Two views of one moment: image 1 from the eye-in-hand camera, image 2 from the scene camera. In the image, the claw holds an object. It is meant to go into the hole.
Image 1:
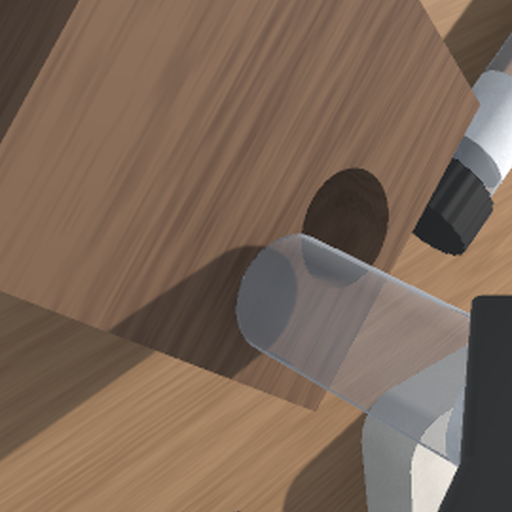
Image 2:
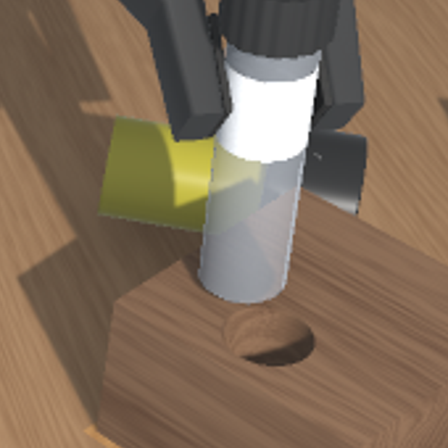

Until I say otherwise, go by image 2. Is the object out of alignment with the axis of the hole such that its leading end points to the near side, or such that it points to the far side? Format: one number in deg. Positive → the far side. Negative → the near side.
+1
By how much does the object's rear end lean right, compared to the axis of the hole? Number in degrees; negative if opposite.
-2
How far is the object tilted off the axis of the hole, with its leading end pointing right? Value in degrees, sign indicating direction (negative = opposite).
+2
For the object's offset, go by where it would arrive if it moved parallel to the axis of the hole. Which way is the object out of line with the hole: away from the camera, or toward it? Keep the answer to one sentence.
It is out of line away from the camera.
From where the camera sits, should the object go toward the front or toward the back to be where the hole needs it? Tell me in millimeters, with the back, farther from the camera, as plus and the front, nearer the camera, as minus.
-15 mm
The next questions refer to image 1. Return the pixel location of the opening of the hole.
(347, 230)
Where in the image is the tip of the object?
(283, 292)
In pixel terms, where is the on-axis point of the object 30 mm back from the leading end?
(439, 376)
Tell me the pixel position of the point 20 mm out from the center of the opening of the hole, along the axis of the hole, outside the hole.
(443, 271)
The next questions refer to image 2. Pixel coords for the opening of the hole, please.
(268, 336)
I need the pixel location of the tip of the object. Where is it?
(242, 279)
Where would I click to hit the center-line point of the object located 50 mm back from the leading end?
(267, 88)
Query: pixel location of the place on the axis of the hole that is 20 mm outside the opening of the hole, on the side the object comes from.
(282, 262)
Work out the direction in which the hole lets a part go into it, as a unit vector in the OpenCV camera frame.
[0.01, 0.76, 0.65]
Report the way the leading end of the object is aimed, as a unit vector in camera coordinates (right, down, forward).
[0.05, 0.76, 0.65]
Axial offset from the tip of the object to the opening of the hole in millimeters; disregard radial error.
2 mm
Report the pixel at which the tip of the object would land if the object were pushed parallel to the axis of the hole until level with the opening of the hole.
(240, 288)
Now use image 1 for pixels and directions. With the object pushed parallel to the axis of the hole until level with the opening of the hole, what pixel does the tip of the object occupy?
(271, 286)
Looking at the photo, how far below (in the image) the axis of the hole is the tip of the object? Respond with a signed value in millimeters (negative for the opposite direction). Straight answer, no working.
+13
